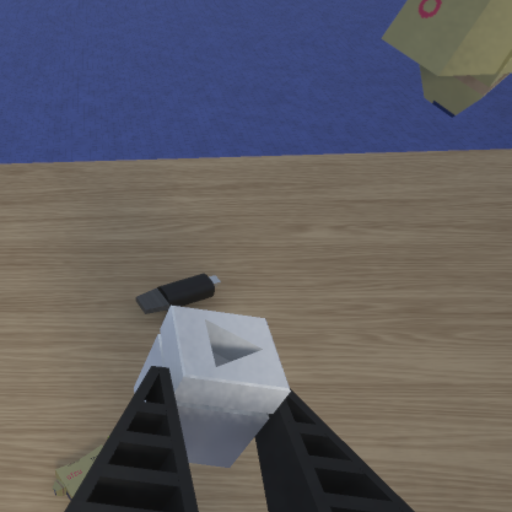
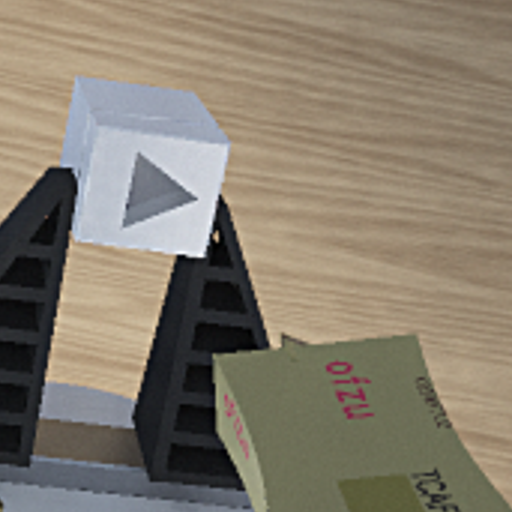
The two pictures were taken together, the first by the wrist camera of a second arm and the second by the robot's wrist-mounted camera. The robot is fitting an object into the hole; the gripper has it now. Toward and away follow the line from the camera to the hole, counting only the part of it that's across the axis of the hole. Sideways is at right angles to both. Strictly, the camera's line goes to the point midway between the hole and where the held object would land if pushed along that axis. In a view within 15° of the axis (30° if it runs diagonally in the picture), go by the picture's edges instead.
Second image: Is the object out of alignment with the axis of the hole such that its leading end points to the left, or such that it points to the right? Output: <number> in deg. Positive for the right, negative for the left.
+4

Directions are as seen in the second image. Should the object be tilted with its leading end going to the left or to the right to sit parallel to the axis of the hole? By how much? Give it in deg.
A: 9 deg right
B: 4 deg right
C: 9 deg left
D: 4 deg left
D

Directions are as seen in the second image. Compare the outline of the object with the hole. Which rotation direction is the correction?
Clockwise

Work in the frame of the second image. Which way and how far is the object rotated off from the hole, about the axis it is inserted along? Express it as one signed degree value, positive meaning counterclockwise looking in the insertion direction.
+16°

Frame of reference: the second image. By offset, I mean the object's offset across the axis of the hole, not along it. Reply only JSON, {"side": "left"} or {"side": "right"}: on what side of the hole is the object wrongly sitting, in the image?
{"side": "right"}

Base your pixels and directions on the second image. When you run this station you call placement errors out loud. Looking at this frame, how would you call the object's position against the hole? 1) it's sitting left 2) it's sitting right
2

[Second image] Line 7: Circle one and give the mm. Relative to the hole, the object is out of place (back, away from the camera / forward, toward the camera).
Back, away from the camera, 6.5 mm

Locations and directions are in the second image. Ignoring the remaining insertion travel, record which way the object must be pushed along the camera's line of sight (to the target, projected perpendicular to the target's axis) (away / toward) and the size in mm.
Toward, 6.5 mm
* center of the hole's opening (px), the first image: x=227, y=344
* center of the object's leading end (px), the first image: x=447, y=107
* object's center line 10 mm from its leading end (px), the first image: x=498, y=32
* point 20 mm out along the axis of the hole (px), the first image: x=270, y=273
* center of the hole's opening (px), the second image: x=152, y=193
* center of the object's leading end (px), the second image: x=302, y=353
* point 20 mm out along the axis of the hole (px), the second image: x=175, y=239
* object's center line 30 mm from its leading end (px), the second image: x=362, y=496
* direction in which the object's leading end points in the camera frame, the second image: [0.03, -0.46, 0.89]
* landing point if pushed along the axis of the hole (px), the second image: x=211, y=204
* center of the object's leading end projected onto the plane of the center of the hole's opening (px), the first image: x=274, y=352

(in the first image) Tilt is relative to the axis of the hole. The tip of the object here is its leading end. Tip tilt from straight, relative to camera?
4° away from the camera.
